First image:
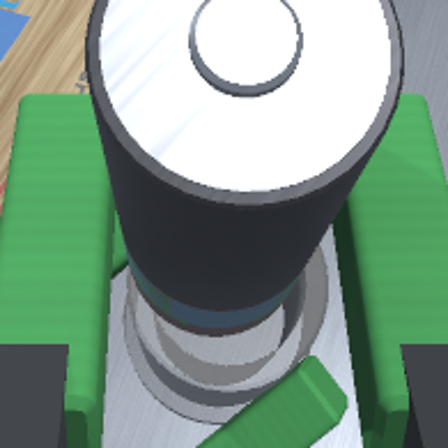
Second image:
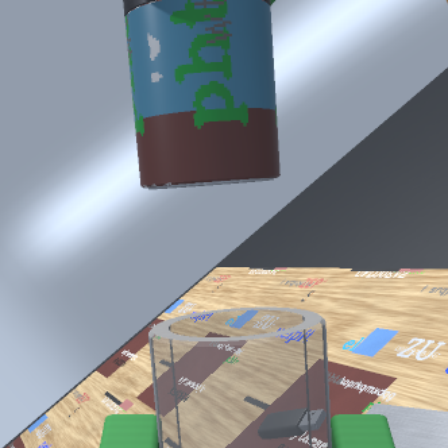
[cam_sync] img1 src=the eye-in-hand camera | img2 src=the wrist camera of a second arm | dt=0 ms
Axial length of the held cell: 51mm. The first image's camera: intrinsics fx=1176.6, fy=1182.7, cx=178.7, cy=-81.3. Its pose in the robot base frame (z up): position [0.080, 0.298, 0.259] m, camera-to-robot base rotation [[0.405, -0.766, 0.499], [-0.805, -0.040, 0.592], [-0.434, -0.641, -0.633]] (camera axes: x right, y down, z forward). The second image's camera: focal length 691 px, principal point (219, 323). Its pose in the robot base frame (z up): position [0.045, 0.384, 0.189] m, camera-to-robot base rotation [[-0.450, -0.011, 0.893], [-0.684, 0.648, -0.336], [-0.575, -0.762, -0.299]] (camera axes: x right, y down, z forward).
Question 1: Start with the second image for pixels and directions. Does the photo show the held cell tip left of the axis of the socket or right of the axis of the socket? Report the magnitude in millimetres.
1.6 mm left

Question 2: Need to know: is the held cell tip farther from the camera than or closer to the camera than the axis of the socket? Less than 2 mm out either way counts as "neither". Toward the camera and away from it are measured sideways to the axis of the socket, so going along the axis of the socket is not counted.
neither

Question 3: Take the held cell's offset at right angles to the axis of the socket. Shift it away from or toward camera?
Away
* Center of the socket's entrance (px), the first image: (227, 281)
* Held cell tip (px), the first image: (213, 246)
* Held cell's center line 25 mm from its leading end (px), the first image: (224, 176)
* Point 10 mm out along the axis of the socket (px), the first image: (232, 264)
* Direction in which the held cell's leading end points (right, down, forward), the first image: [0.00, 0.43, 0.90]
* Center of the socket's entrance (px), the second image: (236, 322)
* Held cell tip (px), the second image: (210, 184)
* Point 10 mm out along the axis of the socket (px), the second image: (229, 229)
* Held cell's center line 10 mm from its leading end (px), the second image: (203, 82)
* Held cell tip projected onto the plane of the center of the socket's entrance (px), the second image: (221, 325)
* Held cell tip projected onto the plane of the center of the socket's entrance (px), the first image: (209, 273)
